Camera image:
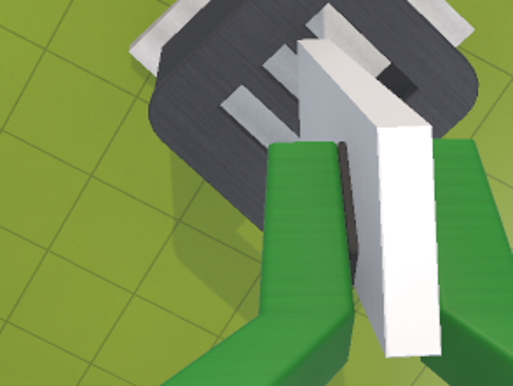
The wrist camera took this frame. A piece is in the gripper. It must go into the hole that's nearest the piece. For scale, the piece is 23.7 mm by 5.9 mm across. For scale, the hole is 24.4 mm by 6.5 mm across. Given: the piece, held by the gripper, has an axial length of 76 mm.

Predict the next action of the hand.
Tilt the piece's back end 5.3 degrees left and 14.1 degrees away from the camera, pivoting on its tip. Twist it 44.0 degrees counterclockwise, as seen from its back end. Move the piece 0.8 mm right and 1.1 mm away from the camera. Then slide it straight in.
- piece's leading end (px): (314,103)
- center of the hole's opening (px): (317,98)
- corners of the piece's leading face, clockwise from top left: (296,39), (328,38), (332,168), (301,169)
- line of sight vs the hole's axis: 25.7 degrees
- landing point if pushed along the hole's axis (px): (312,94)
